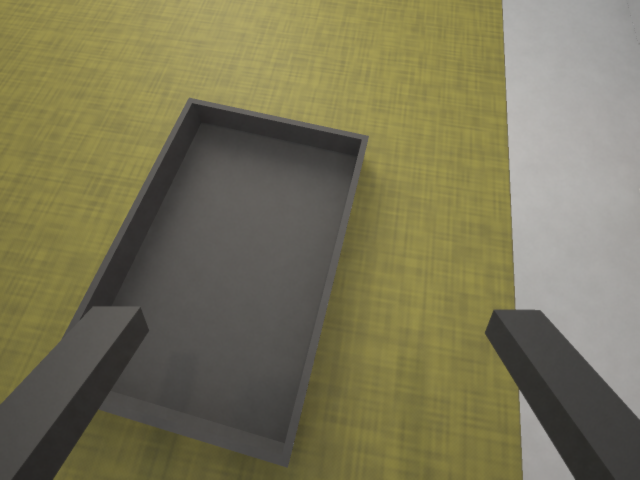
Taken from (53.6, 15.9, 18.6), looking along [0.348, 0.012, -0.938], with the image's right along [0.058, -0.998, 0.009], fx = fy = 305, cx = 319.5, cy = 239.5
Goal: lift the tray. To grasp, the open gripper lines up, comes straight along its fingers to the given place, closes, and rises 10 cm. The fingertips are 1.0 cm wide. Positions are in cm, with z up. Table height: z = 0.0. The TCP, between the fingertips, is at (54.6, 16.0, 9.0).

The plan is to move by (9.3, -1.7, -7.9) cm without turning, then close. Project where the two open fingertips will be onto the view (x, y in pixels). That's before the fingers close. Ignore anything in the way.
(272, 186) and (431, 187)

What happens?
It's held firmly, and lifts cleanly.
